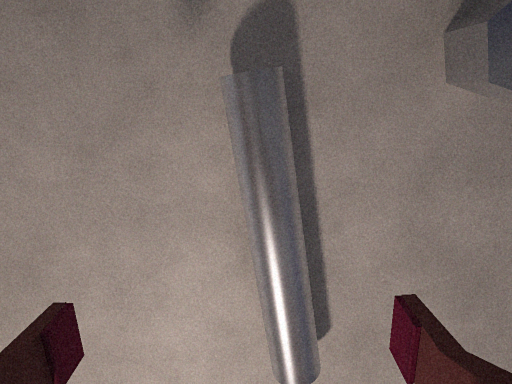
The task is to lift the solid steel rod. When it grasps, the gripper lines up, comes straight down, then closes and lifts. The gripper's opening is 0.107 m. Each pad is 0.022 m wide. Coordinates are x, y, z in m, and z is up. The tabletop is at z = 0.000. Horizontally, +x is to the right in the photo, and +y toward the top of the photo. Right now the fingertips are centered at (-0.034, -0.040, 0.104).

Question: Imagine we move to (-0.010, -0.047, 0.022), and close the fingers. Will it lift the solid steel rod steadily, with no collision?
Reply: No.
